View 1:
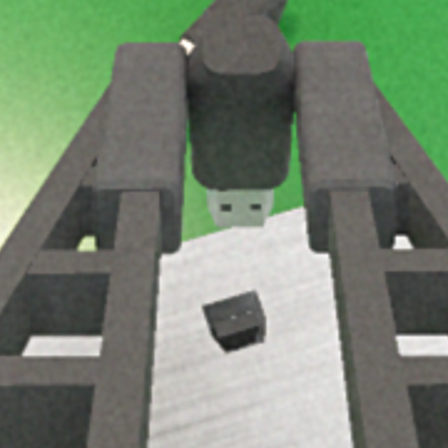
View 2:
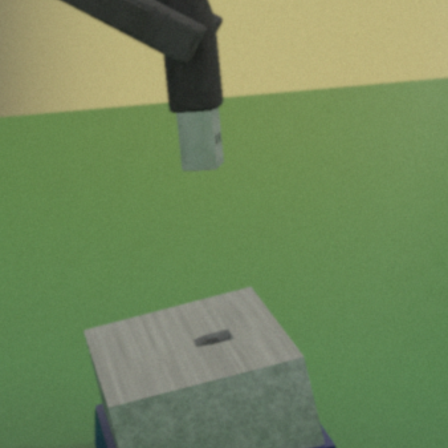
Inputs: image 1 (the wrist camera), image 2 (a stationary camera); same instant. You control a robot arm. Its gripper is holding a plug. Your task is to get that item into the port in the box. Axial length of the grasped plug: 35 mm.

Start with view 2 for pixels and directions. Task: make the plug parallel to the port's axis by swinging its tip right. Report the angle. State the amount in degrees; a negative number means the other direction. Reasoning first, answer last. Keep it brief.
Tip at (202, 167)
30 mm back along its center line: (187, 18)
If it were straight, that would be at (167, 22)
The difference has a component of 20.9 px right
At about 5.08 px/mm, that's 20.9 / 5.08 = 4.1 mm
Its tail end leans asin(4.1 / 30) = 8° that way, so its tip points left
=> 8
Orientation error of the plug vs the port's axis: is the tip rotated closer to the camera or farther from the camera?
closer
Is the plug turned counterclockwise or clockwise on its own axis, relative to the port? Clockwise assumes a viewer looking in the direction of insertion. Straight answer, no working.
clockwise
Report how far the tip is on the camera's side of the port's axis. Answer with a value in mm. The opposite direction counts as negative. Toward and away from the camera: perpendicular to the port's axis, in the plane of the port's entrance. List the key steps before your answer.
View 2: tip at (202, 167), port at (213, 338)
View 1: tip at (240, 201), port at (237, 322)
Let g be the gap along the axis, d the offset away from view 2's camera, and s the offset to the right in view 2
s ≈ 6.2 mm
In view 2 it looks 33.6 mm out along the axis: 0.96 g + 0.27 d = 33.6
In view 1 it looks -3.4 mm across the axis (right is positive): -0.89 d - 0.46 s = -3.4
Solving: g = 34.8 mm, d = 0.6 mm
=> -0.6
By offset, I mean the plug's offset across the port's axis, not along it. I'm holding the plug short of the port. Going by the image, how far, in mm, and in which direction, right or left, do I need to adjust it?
6.2 mm, left
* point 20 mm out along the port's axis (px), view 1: (247, 282)
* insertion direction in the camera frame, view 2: [0.25, 0.95, 0.16]
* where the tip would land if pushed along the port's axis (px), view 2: (242, 330)
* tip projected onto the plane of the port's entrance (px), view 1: (223, 281)
